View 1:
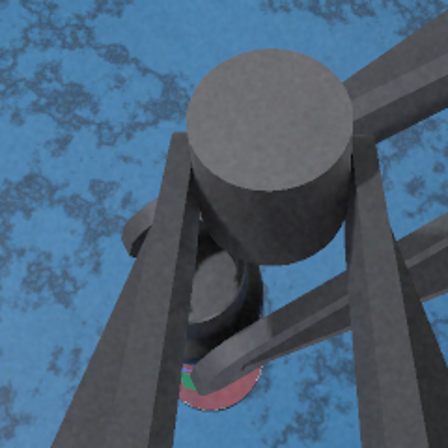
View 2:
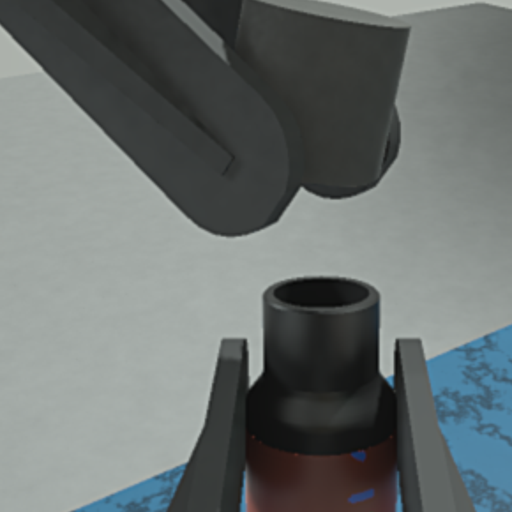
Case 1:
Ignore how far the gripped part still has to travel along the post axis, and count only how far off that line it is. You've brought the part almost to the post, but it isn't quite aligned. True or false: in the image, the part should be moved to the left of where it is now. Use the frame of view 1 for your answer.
True

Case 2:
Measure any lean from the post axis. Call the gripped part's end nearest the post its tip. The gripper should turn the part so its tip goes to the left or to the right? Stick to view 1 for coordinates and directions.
So the tip goes to the left.

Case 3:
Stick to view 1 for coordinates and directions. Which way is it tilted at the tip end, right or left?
right

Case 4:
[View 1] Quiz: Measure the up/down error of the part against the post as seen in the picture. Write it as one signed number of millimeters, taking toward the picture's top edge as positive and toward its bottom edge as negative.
+4.4 mm

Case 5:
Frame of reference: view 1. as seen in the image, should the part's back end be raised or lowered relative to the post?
it should be lowered.
